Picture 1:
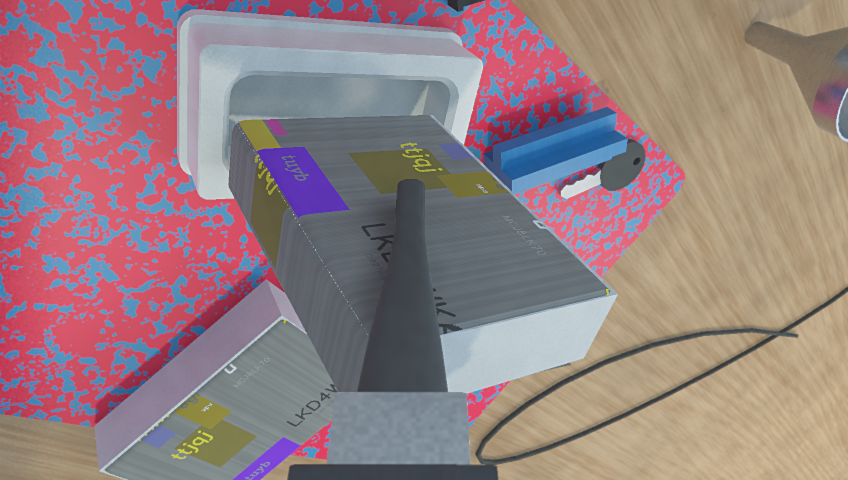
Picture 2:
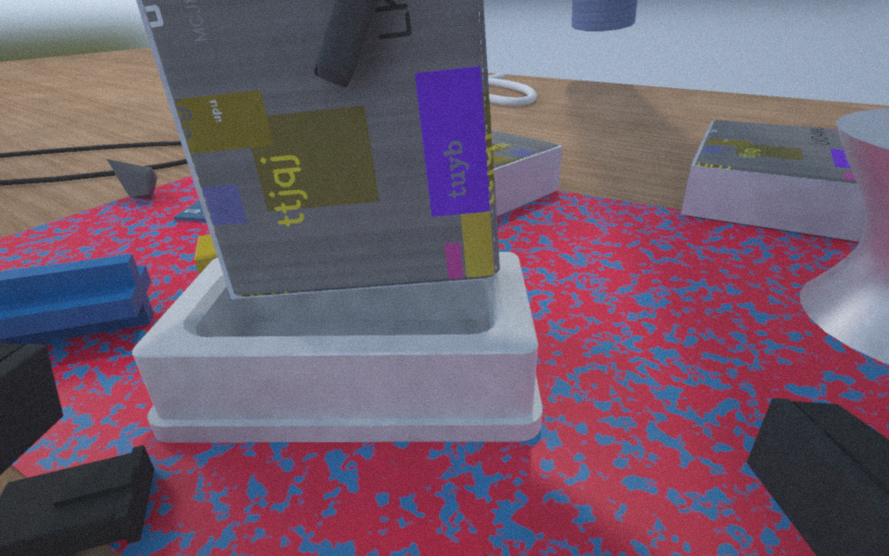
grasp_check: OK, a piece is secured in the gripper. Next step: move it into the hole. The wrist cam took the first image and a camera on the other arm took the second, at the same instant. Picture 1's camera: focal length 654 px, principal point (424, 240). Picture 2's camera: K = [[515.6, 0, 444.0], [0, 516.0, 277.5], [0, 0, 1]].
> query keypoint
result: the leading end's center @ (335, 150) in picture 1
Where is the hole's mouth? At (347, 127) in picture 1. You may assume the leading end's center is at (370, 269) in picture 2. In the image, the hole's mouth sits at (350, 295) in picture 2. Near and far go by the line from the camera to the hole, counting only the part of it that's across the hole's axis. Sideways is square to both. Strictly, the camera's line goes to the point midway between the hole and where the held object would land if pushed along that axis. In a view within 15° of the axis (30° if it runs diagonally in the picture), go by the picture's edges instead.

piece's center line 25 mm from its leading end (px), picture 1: (372, 197)
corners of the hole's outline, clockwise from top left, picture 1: (232, 77), (457, 83), (437, 166), (228, 174)
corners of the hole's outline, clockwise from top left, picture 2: (232, 269), (489, 265), (496, 328), (183, 331)
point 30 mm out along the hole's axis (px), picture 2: (333, 174)
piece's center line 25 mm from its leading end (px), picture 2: (352, 169)
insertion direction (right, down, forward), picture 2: [0.03, 0.87, 0.49]
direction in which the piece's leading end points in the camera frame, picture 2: [0.10, 0.90, 0.43]
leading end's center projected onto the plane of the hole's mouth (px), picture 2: (372, 284)
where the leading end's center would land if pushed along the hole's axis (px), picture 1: (330, 143)
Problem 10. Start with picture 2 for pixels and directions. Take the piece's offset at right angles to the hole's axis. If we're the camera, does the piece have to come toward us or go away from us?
toward us
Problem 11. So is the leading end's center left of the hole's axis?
no
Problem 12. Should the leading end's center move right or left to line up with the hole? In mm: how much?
6 mm left
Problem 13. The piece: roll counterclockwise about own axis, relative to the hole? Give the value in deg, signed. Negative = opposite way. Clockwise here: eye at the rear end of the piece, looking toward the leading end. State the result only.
-1
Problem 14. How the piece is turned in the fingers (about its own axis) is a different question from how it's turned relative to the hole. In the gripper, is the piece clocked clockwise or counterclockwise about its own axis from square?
clockwise
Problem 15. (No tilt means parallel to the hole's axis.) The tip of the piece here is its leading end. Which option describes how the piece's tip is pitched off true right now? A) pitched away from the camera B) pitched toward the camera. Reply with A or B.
B
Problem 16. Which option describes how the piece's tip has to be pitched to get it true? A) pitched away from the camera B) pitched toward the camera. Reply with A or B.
A
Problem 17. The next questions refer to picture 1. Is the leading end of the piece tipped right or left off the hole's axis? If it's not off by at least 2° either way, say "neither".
neither
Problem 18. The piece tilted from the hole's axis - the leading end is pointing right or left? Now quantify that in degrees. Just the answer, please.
1° left
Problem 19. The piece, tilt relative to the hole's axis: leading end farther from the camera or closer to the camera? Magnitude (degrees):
6° closer
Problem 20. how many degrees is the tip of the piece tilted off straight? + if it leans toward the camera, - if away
+6°
